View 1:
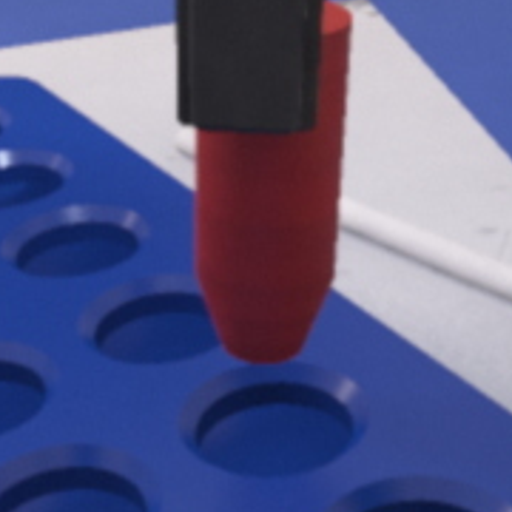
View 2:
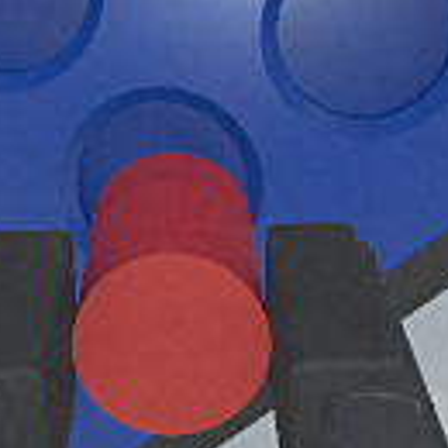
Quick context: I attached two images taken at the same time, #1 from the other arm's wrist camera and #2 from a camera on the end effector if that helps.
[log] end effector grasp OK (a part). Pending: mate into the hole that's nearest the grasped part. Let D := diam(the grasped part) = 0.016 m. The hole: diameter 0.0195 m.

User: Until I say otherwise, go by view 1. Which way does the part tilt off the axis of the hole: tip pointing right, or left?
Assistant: left
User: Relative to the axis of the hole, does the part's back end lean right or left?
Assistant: right
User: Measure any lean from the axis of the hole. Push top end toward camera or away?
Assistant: toward
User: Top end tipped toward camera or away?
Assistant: away
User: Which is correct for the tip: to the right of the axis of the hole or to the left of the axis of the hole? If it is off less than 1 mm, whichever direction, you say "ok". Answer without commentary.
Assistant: ok
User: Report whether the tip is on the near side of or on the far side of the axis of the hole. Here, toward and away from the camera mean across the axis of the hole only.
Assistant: far side
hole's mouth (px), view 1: (273, 415)
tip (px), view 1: (262, 343)
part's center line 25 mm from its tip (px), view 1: (269, 142)
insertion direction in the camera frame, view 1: [0.09, 0.82, 0.57]
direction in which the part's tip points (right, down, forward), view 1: [-0.01, 0.85, 0.53]
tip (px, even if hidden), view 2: (172, 201)
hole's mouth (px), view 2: (160, 190)
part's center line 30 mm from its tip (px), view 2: (171, 306)
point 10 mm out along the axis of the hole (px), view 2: (153, 210)
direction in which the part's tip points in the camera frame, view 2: [0.03, -0.38, 0.93]
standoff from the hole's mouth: 9.2 mm
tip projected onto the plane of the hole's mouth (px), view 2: (177, 183)
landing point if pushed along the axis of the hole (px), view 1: (267, 405)
